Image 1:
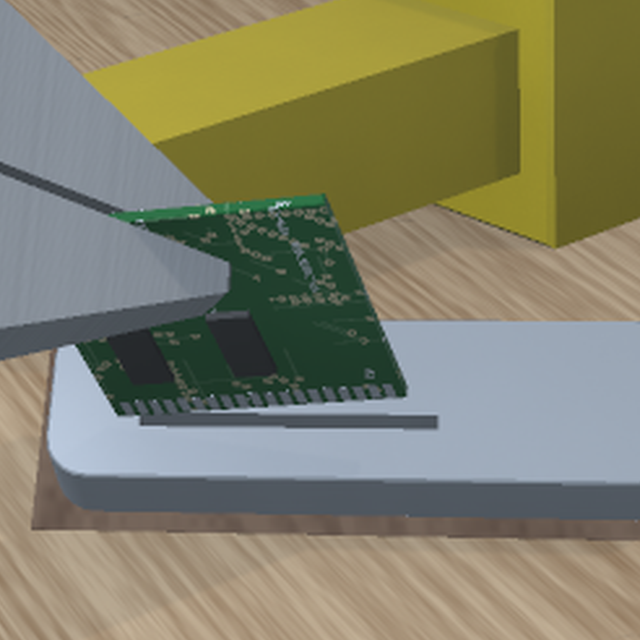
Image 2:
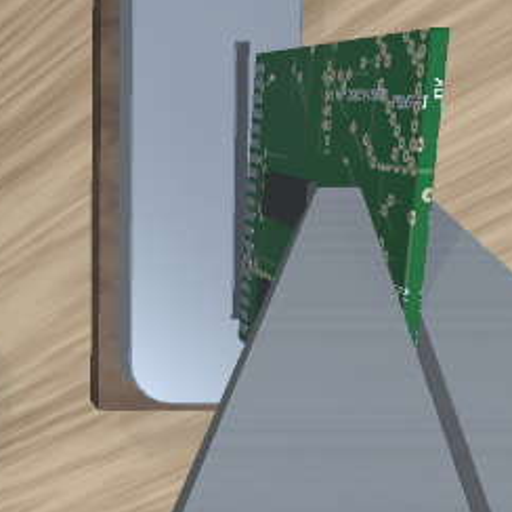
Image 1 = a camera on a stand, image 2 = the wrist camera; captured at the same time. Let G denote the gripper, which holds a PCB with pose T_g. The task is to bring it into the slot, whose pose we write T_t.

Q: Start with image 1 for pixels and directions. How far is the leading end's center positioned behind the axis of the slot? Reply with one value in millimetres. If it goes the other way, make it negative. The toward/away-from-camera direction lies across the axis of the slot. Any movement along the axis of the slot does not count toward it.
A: 0.6
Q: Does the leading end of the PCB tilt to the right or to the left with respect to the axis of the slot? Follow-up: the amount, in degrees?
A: 9° right
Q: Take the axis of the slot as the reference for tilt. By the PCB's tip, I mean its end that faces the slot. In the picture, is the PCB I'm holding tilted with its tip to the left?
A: No
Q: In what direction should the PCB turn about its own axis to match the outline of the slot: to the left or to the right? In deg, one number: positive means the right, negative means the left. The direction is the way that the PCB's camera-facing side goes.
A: 0
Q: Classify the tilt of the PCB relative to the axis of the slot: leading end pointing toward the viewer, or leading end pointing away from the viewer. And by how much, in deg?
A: 2° toward
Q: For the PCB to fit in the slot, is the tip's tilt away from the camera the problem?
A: No
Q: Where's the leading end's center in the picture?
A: (260, 402)
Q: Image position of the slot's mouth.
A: (287, 420)
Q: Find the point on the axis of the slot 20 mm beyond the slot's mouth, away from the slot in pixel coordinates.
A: (273, 346)
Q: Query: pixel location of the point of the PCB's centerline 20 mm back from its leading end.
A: (222, 327)
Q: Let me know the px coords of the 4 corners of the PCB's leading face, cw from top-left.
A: (120, 407), (407, 387), (406, 398), (119, 417)
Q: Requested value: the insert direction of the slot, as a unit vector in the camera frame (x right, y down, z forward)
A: [0.18, 0.52, 0.84]
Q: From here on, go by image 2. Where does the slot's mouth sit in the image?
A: (240, 180)
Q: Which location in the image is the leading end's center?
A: (251, 200)
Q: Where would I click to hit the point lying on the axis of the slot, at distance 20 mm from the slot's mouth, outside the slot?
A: (290, 170)
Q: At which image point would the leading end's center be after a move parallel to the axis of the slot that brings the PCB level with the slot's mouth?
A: (240, 201)
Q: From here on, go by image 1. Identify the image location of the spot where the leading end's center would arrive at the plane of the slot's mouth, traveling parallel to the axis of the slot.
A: (264, 421)
